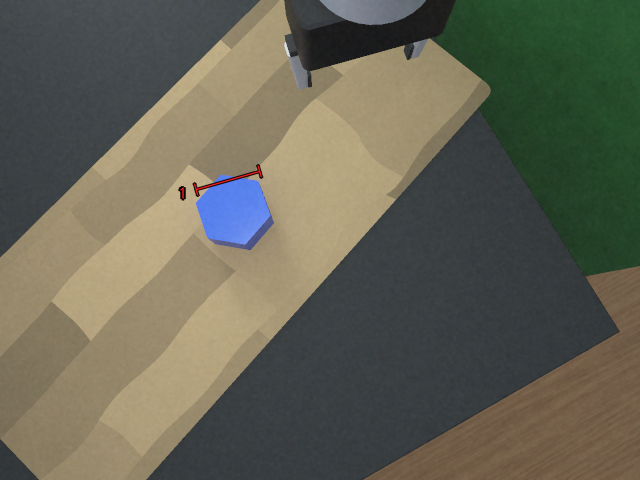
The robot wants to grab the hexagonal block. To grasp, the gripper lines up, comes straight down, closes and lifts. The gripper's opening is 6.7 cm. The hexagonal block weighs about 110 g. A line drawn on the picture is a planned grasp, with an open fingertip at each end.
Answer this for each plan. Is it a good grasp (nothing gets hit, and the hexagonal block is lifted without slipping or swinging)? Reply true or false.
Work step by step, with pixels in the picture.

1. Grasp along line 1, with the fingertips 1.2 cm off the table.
Open fingertips: (196, 189) and (259, 171)
Way in: clear.
The fingers overlap it by 2.3 cm from their tips.
They only catch its edge, so the first finger pushes it aside.
Answer: false
